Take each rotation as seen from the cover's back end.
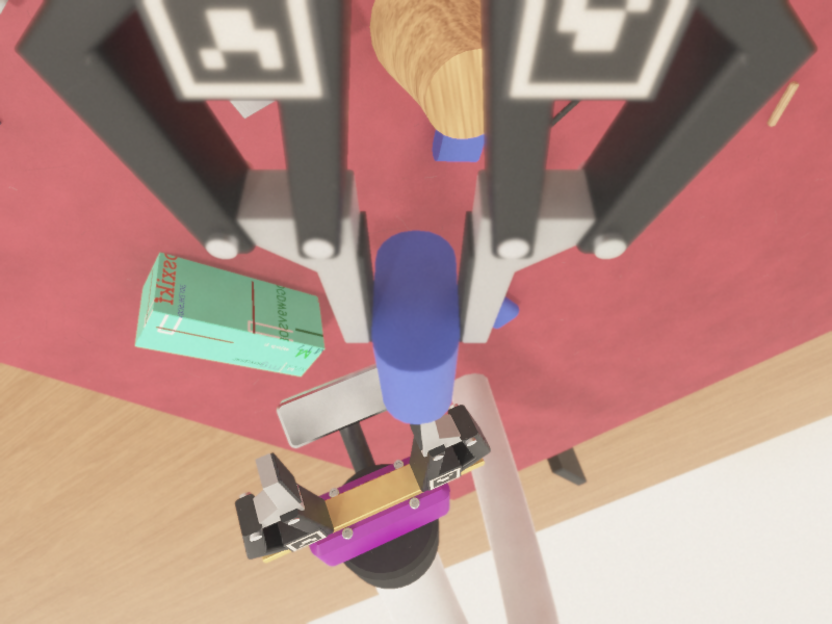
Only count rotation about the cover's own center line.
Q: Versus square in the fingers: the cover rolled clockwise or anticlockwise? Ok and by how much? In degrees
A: 0°
